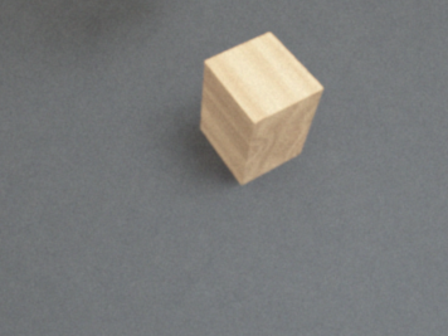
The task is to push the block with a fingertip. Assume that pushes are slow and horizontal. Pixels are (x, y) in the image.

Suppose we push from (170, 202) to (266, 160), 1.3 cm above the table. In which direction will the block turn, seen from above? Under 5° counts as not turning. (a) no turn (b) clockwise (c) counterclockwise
c
